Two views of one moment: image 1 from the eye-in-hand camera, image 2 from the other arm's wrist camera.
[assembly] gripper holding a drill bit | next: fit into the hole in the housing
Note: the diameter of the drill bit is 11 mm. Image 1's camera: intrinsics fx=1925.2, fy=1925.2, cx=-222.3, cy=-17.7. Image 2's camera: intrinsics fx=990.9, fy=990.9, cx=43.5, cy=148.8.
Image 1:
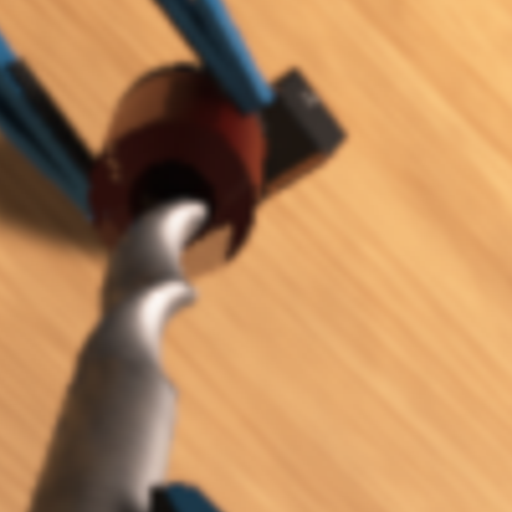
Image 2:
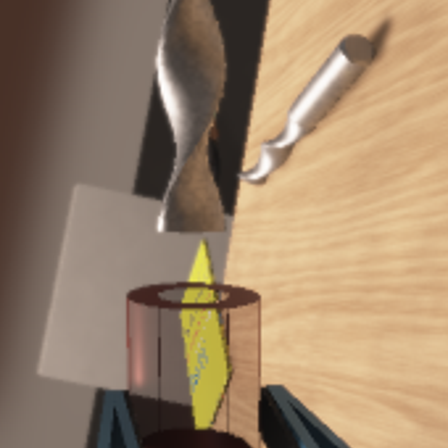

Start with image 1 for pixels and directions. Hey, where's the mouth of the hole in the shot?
[171, 201]
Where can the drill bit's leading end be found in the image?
[165, 228]
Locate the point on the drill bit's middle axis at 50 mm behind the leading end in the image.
[124, 390]
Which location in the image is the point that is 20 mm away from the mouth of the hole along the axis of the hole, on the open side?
[159, 253]
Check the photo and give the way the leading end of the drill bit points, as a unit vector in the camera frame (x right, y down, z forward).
[0.27, -0.21, 0.94]
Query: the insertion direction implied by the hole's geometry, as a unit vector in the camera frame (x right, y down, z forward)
[0.26, -0.21, 0.94]
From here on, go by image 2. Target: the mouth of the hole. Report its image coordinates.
[192, 295]
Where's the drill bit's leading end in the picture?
[192, 230]
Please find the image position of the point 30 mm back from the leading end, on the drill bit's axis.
[191, 45]
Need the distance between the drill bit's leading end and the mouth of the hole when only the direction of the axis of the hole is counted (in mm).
11 mm
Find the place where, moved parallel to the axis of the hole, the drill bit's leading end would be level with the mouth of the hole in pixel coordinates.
[192, 295]
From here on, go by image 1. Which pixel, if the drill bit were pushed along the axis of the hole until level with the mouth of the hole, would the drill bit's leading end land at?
[171, 201]
